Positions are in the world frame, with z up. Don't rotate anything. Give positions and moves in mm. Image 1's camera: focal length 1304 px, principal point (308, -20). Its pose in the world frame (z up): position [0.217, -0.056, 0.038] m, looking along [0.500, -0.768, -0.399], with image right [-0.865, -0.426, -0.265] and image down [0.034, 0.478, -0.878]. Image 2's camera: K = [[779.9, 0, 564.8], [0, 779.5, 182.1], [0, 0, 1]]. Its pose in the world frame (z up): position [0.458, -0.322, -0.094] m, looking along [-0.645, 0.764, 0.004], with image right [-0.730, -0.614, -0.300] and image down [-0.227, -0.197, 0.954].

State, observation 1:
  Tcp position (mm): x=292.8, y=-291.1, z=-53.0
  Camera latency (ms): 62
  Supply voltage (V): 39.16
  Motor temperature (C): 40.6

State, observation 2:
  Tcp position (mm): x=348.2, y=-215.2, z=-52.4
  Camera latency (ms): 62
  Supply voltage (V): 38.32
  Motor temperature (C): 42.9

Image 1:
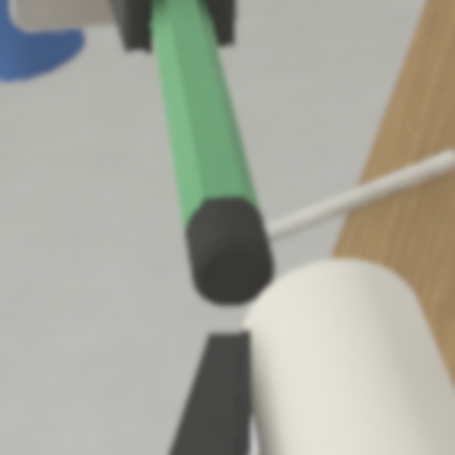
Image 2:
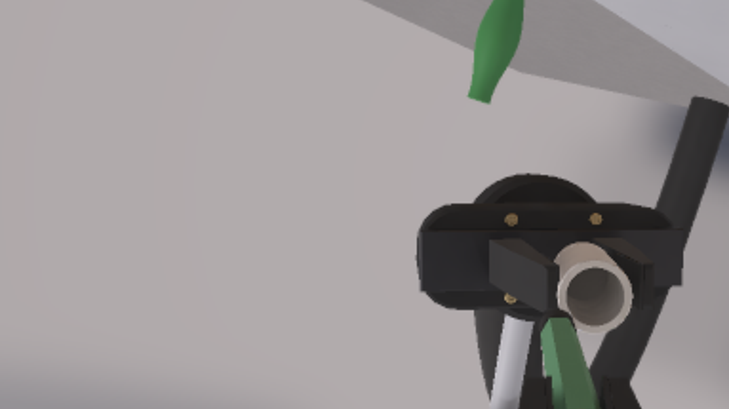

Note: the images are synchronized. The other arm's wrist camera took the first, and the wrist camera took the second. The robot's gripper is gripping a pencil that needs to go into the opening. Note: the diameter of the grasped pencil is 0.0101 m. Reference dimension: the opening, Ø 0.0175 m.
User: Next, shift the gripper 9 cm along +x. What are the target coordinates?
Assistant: x=438.2, y=-215.2, z=-52.4
